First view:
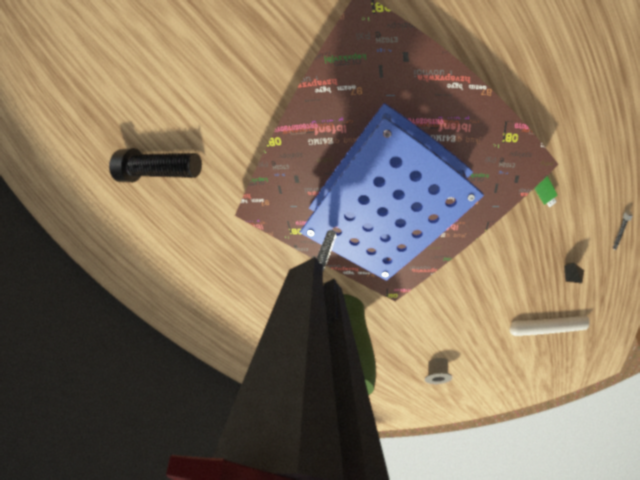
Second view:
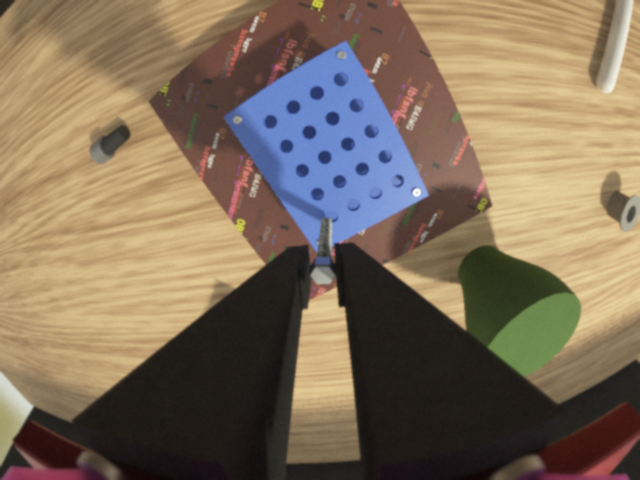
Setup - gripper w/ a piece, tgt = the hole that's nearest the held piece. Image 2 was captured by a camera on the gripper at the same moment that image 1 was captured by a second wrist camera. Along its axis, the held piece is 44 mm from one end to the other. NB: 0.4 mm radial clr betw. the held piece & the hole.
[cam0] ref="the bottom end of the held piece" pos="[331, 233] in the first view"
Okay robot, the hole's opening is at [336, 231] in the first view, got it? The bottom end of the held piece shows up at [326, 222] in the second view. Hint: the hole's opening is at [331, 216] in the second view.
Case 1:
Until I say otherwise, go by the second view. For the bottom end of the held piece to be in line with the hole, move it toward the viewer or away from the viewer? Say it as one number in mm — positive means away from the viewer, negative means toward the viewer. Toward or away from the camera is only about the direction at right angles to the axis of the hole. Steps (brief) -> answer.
The second view: tip at [326, 222], hole at [331, 216]
The first view: tip at [331, 233], hole at [336, 231]
Let g be the gap along the axis, d the offset away from the second view's camera, and s the offset to the right in the second view
s ≈ -2.9 mm
In the second view it looks 2.6 mm out along the axis: 0.39 g + 0.92 d + 0.02 s = 2.6
In the first view it looks 1.5 mm out along the axis: 0.65 g + 0.49 d + 0.58 s = 1.5
Solving: g = 4.0 mm, d = 1.2 mm
Answer: -1.2
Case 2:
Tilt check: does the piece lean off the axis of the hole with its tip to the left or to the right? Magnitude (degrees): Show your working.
Tip at [326, 222]
30 mm back along its center line: [324, 255]
If it were straight, that would be at [326, 251]
The difference has a component of 2.8 px to the left
At about 2.41 px/mm, that's 2.8 / 2.41 = 1.2 mm
Its tail end leans asin(1.2 / 30) = 2° that way, so its tip points to the right
Answer: Right, 2°
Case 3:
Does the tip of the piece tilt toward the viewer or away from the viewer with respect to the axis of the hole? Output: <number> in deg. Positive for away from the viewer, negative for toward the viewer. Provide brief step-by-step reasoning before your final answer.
If it were straight, the piece would be seen about 24° from end-on
It's seen about 27° from end-on
Its tail end leans 27 - 24 = 3° away from the viewer, so its tip points toward the viewer
Answer: -3
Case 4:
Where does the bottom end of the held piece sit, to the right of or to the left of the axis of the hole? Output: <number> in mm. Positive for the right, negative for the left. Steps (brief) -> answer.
Tip at [326, 222], hole at [331, 216]
Gap along the axis ≈ 3.9 mm
Pushed straight in, it lands at [326, 219]
Its miss has a component of 5.5 px to the left
Scale that way ≈ 1.94 px/mm
Offset = 5.5 / 1.94 = 2.8 mm
Answer: -2.8
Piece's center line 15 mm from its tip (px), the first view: [325, 250]
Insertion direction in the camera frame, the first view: [0.18, -0.64, 0.74]
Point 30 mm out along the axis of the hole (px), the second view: [333, 244]
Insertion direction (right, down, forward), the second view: [0.00, -0.45, 0.89]
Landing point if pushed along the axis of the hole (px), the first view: [332, 229]
